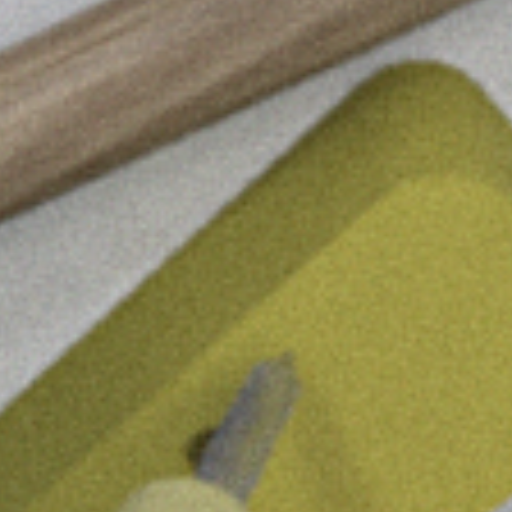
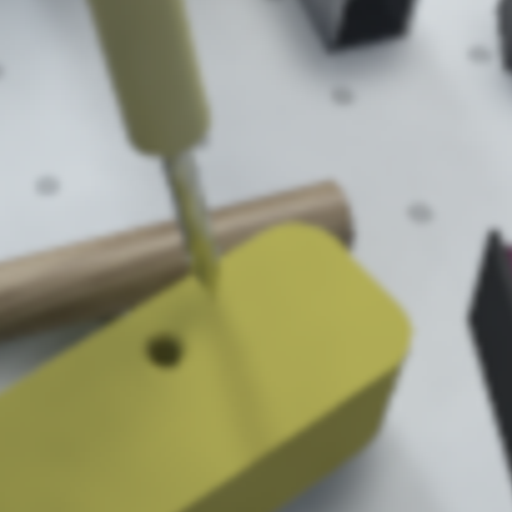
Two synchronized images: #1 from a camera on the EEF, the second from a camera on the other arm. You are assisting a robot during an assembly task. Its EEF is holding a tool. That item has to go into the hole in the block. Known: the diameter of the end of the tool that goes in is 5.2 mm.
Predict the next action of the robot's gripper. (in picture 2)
Tilt the tool's back end 15° to the right and 4° toward the viewer, pivoting on its tip. Shift the tool 6.8 mm to the left and 11.7 mm toward the viewer. Then slide it straight in.
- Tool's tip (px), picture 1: (289, 354)
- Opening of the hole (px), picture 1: (217, 460)
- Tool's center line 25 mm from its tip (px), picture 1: (230, 469)
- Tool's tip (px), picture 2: (213, 296)
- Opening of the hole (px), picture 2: (165, 351)
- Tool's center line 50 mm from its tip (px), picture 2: (155, 78)
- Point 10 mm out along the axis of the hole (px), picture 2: (169, 317)
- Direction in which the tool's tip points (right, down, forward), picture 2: [0.22, 0.65, 0.73]
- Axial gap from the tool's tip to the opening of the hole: 0.3 mm
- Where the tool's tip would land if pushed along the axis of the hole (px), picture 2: (213, 297)
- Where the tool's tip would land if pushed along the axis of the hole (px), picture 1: (289, 353)
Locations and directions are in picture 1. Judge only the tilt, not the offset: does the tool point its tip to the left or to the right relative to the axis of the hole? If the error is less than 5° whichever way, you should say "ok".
Right
